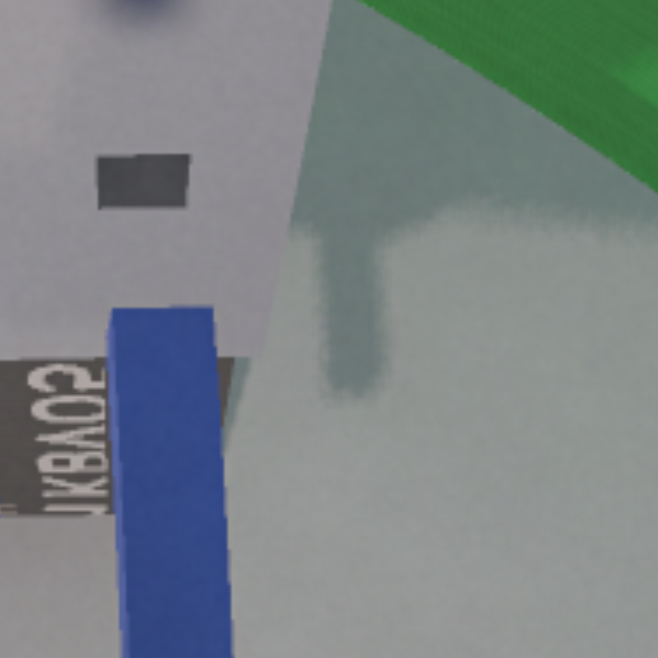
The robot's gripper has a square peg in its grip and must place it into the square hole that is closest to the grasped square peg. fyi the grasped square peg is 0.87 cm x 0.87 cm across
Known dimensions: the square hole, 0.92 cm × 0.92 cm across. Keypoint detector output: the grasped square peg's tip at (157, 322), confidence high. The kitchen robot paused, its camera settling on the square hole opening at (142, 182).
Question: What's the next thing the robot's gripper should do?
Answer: Tilt the square peg's tail end 14.0 deg to the near side, pivoting on its tip. Roll it 3.1 deg counterclockwise, as seen from its tail end. Move the square peg 0.8 mm left and 7.5 mm to the far side. Then guide it straight in.
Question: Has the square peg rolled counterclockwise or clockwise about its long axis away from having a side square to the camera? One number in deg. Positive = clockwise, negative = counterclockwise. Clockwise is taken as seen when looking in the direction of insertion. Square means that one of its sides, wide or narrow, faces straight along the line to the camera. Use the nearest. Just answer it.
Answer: 6.5
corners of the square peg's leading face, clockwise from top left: (111, 308), (213, 306), (200, 335), (105, 337)
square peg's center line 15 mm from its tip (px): (167, 487)
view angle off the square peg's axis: 73.1 deg
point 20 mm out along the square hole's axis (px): (150, 351)
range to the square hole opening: 13.9 cm
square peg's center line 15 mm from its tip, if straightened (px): (164, 474)
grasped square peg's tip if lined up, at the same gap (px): (151, 363)
